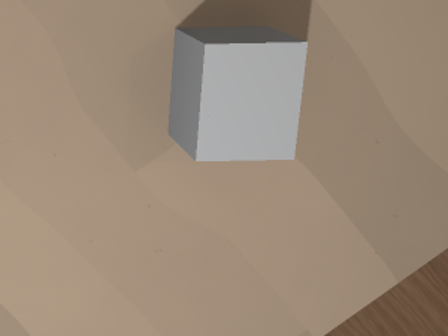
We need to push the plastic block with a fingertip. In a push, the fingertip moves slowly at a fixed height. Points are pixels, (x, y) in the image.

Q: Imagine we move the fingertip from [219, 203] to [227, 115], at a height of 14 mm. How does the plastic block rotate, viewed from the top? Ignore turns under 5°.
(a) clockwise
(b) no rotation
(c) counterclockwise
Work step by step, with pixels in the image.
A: In the image, it goes mostly up.
The center of mass is at [232, 91]. Projected to the push's height, it's at [227, 88].
The push's line passes through the center of mass.
Pushing up, through the center of mass, slides it with almost no turn.
Answer: b
